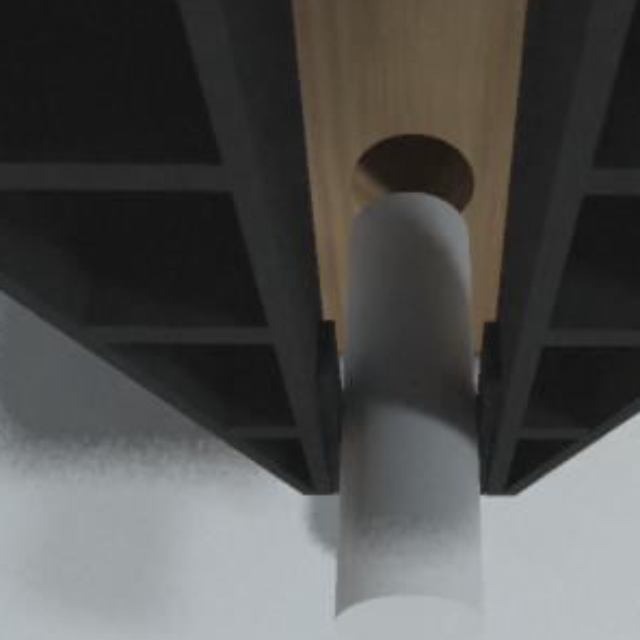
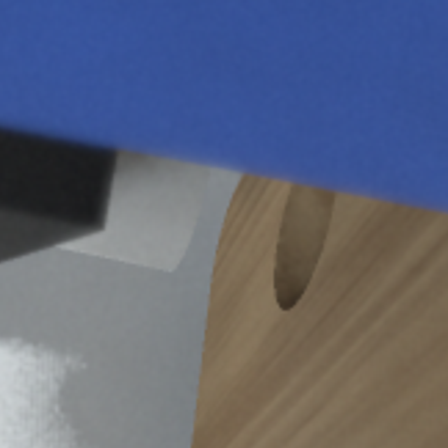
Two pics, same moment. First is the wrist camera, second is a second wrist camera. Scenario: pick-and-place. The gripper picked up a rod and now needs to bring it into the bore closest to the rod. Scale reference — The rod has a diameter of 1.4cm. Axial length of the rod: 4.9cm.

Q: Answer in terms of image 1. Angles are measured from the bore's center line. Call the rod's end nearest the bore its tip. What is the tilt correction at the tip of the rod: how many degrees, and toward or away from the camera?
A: 1.6° toward the camera
